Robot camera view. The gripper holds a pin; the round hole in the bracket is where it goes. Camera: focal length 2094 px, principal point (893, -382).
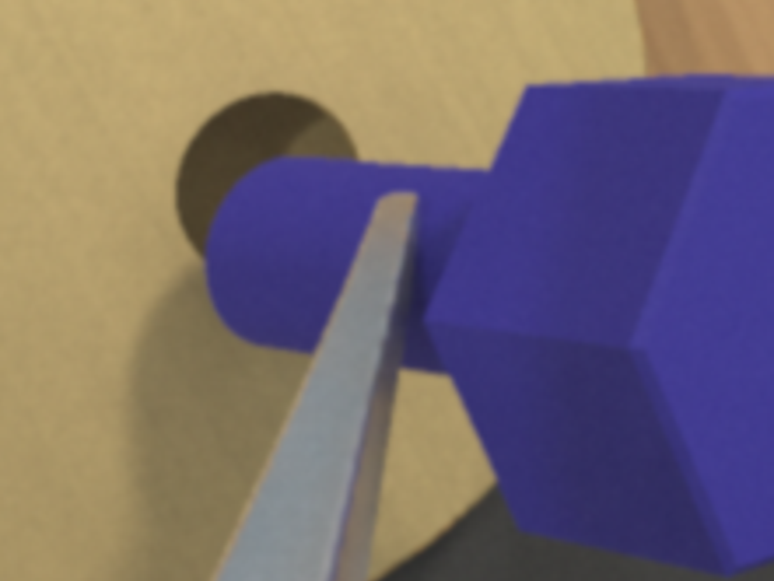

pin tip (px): (286, 251)
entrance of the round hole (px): (270, 185)
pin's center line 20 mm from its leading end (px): (478, 273)
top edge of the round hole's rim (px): (277, 91)
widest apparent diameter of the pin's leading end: 195 px
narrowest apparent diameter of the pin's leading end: 152 px
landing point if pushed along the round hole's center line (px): (265, 247)
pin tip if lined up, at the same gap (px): (291, 186)
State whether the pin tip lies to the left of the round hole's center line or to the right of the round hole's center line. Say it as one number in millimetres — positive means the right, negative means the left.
0
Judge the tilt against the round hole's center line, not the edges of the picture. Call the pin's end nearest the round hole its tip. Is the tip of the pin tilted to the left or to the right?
The tip is tilted to the left.
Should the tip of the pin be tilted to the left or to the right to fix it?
The tip should be tilted to the right.
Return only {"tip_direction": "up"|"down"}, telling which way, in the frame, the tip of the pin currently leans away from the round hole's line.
{"tip_direction": "up"}
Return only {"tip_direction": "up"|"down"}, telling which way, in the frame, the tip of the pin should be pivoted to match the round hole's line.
{"tip_direction": "down"}
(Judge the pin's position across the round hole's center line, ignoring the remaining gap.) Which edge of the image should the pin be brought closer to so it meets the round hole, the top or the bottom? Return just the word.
top
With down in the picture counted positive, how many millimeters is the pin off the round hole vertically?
4 mm
